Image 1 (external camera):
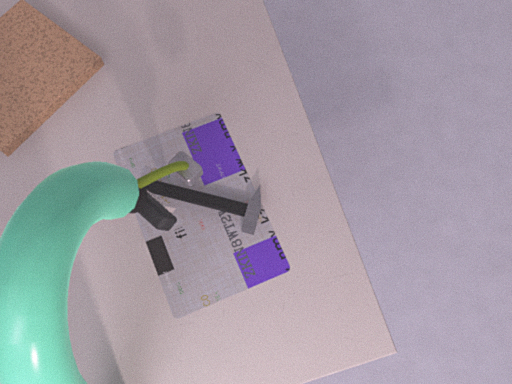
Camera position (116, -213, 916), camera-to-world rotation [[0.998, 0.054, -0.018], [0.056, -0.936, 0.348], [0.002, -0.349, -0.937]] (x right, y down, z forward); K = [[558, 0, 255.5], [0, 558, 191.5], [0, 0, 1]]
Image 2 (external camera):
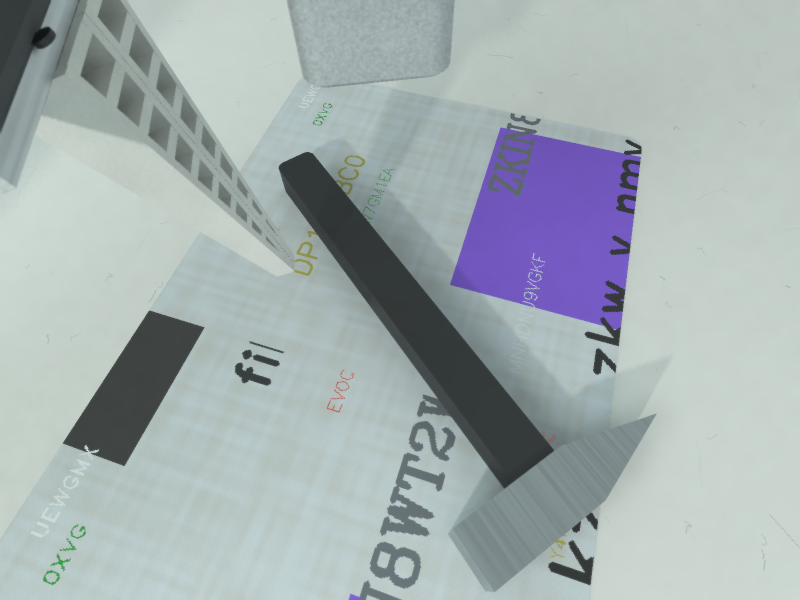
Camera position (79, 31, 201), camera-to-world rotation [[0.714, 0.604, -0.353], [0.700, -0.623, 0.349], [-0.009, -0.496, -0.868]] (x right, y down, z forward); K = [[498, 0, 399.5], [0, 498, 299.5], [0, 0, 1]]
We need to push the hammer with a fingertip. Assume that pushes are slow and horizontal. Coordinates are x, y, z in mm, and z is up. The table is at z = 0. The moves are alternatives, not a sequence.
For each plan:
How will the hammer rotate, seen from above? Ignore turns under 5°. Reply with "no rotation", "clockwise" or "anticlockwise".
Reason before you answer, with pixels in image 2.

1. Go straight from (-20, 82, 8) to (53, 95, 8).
Center of mass: (521, 469)
Path: (326, 310) to (470, 399)
Looking along the push, its line passes 14 mm left of the center of mass.
Pushing on the left turns it clockwise.
Answer: clockwise

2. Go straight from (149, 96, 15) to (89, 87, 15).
Center of mass: (521, 469)
Path: (703, 593) to (534, 479)
Looking along the push, its line passes 2 mm left of the center of mass.
That leaves almost no lever to turn it.
Answer: no rotation

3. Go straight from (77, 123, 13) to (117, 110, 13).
Center of mass: (521, 469)
Path: (564, 388) to (636, 488)
Looking along the push, its line passes 32 mm left of the center of mass.
Pushing on the left turns it clockwise.
Answer: clockwise
